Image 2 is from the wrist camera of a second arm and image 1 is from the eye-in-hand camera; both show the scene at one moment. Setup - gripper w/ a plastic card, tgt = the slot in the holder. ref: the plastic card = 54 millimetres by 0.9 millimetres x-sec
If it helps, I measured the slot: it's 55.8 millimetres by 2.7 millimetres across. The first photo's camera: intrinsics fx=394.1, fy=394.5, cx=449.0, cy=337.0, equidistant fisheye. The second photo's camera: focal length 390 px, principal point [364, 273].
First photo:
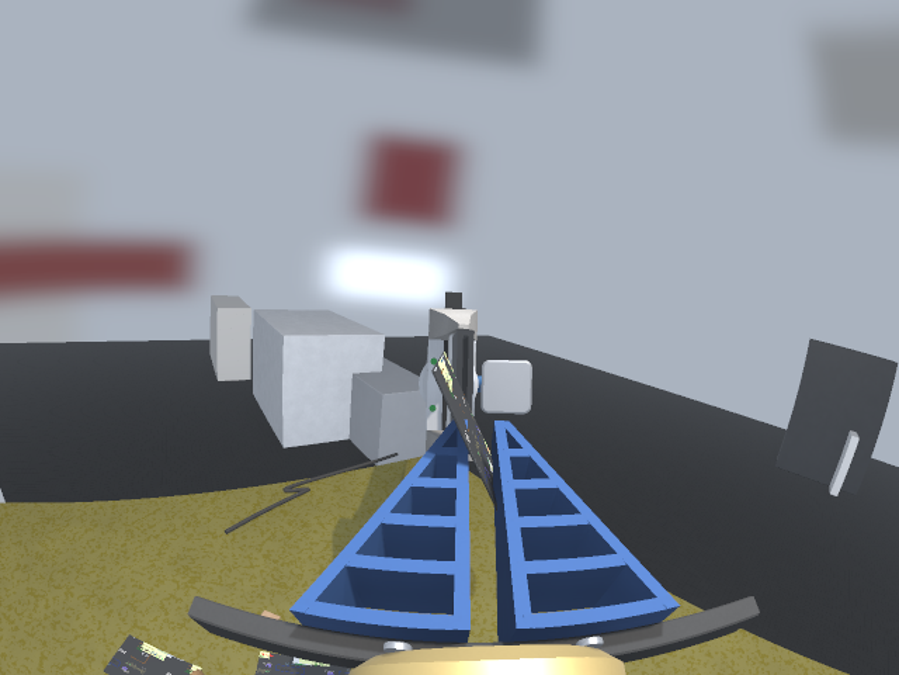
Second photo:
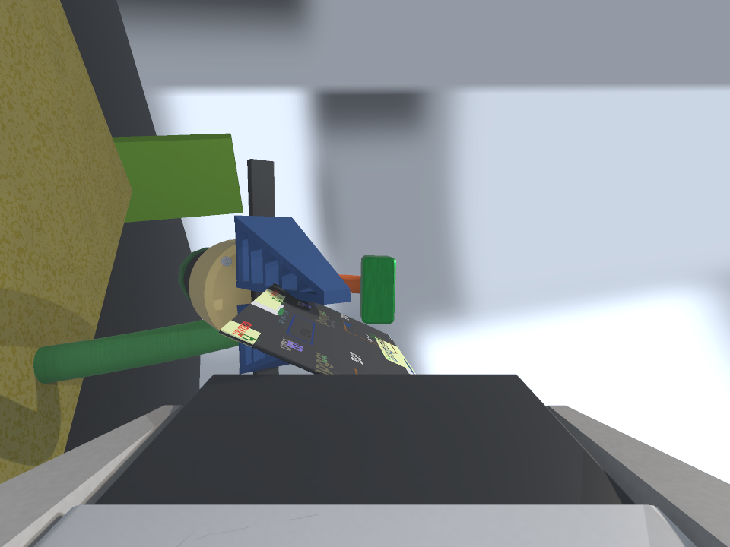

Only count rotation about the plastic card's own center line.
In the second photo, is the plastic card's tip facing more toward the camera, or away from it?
Toward
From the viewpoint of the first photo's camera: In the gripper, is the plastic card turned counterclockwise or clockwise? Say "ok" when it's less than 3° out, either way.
Counterclockwise
